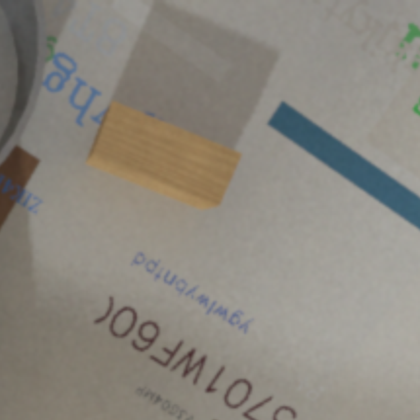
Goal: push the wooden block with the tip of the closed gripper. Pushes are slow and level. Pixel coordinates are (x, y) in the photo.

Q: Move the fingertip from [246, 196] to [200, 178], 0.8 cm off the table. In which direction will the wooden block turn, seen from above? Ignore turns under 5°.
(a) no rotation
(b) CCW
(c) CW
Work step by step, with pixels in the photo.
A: In the photo, it goes mostly left.
The center of mass is at [160, 158].
The push's line passes through the center of mass.
Pushing left, through the center of mass, slides it with almost no turn.
Answer: a
